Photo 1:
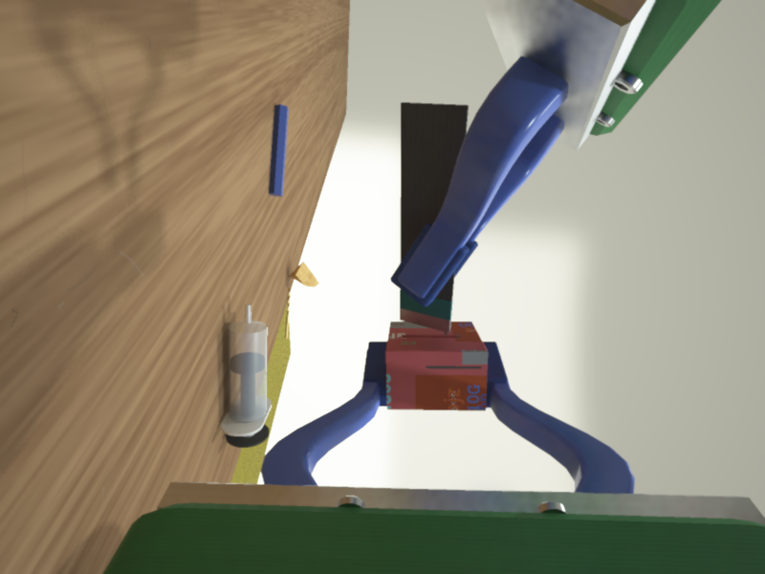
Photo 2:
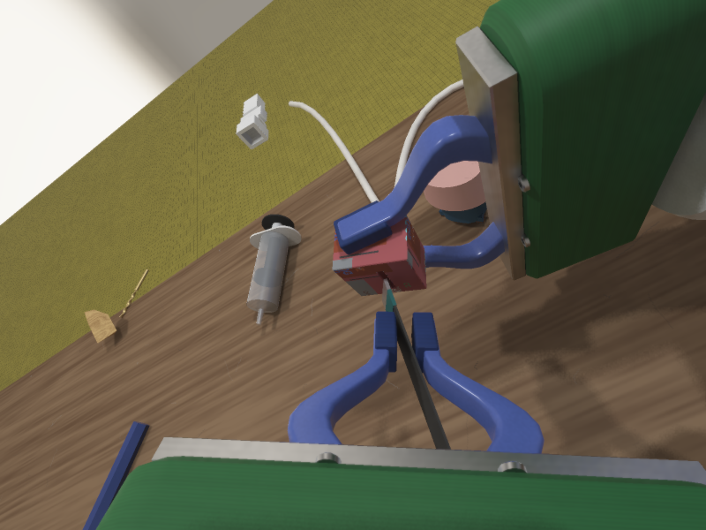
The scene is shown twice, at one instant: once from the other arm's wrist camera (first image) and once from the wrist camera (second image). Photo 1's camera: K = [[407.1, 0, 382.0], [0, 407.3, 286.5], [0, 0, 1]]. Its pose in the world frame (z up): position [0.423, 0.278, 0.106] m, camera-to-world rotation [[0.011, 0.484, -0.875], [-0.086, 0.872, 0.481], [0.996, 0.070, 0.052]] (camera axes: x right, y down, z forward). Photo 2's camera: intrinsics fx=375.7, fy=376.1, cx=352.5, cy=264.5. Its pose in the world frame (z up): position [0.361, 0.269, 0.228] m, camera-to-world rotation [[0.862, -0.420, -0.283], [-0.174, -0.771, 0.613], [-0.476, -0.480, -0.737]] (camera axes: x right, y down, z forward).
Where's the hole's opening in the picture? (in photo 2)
[387, 280]
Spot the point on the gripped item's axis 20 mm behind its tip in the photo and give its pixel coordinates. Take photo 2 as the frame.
[403, 343]
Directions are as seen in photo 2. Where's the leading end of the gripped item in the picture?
[384, 290]
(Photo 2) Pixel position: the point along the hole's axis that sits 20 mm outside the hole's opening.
[386, 338]
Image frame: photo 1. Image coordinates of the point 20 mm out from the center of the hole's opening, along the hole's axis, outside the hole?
[430, 263]
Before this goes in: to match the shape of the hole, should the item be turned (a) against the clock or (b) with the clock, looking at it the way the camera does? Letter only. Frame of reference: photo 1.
a
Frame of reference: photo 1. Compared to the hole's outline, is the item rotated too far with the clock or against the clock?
with
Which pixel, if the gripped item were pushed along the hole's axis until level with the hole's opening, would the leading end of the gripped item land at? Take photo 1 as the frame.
[424, 334]
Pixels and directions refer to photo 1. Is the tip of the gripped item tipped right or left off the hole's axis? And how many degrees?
2° left
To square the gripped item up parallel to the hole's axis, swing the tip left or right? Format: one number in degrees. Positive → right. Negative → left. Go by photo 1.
2
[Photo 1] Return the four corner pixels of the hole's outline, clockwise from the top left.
[402, 335], [457, 335], [458, 337], [402, 337]
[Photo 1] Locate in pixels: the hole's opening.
[430, 336]
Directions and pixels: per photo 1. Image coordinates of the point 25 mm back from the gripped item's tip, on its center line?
[428, 242]
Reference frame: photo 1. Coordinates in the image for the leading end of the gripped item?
[424, 325]
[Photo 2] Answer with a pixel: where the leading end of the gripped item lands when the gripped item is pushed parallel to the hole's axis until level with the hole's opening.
[384, 282]
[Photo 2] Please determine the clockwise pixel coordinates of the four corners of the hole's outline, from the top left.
[376, 272], [382, 271], [396, 288], [391, 288]
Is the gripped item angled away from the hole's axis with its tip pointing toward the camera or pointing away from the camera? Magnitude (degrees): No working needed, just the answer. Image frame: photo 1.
20° away
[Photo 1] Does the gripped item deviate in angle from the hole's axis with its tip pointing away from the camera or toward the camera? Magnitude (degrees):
20° away
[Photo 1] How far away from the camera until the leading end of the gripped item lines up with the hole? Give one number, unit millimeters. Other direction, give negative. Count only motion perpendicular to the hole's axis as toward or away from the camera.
-1
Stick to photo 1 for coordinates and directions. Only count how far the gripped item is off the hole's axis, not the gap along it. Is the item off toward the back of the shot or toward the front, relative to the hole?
Toward the back
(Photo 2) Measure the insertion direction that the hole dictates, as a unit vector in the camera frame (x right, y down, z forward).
[0.04, -0.90, 0.43]
